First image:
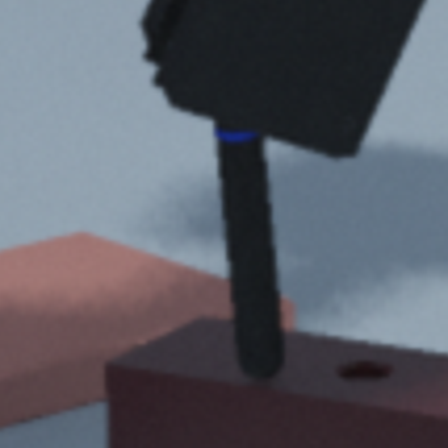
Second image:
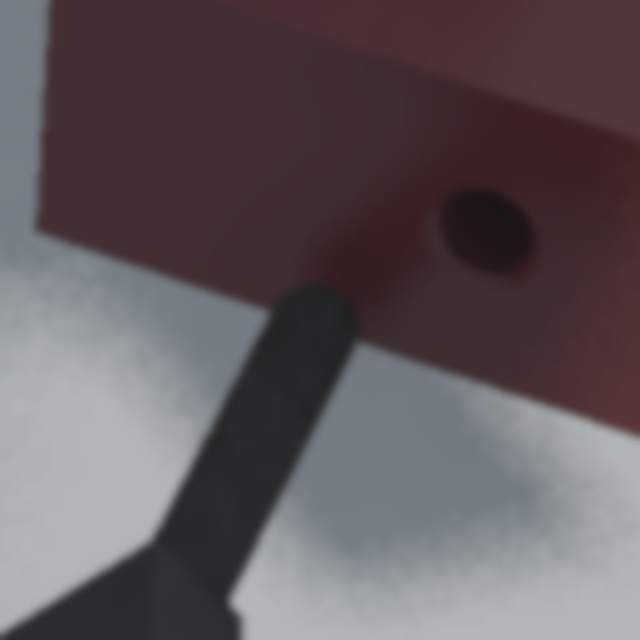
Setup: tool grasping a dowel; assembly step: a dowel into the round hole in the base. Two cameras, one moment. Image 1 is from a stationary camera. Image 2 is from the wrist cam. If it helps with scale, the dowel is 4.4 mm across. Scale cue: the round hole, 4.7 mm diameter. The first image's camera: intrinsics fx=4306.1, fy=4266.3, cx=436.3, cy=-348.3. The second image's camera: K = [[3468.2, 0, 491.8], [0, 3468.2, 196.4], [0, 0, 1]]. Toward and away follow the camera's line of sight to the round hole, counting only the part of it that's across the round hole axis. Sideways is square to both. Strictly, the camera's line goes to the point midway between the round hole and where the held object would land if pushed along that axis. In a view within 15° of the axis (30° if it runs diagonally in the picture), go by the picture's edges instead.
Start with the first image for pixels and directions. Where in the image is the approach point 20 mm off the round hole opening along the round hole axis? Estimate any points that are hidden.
[359, 155]
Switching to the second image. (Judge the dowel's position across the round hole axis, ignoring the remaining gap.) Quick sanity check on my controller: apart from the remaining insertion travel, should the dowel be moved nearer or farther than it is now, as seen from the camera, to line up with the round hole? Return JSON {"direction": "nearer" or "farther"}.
{"direction": "nearer"}
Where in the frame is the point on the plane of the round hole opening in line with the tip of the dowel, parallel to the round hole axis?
[331, 295]
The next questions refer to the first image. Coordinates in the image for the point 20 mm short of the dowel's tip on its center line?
[243, 176]
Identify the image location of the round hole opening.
[364, 370]
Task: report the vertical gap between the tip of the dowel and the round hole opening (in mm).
0.2 mm
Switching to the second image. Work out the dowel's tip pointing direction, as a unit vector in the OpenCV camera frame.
[0.33, -0.68, 0.65]
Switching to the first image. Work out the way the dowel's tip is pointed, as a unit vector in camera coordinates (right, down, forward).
[0.07, 0.94, 0.33]
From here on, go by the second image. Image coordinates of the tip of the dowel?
[329, 298]
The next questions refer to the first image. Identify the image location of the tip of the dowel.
[263, 376]
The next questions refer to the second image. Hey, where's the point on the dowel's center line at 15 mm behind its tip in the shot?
[207, 536]
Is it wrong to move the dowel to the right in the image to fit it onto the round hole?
No
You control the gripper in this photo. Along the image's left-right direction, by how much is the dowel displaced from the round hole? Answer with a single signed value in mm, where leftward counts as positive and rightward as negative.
+4.2 mm
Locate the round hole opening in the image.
[482, 237]
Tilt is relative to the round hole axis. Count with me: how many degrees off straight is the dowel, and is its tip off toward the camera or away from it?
9.7 degrees, toward the camera.
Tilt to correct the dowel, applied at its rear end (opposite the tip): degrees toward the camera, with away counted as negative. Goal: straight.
9.7°
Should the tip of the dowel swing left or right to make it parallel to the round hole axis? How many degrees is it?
right, 6.4 deg
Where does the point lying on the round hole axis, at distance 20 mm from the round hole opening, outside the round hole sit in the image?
[310, 496]
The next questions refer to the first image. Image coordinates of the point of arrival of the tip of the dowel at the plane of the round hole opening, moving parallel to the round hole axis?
[263, 379]
